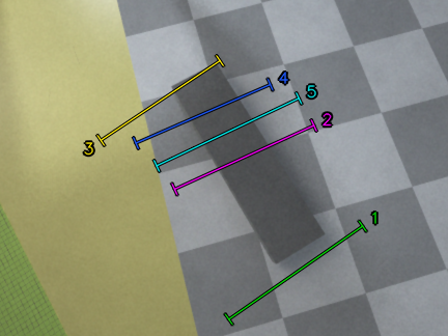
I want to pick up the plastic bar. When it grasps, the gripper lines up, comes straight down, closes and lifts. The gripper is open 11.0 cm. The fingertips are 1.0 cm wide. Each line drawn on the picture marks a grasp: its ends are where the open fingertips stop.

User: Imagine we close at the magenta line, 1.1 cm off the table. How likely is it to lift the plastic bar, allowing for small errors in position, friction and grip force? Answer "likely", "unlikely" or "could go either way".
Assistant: likely
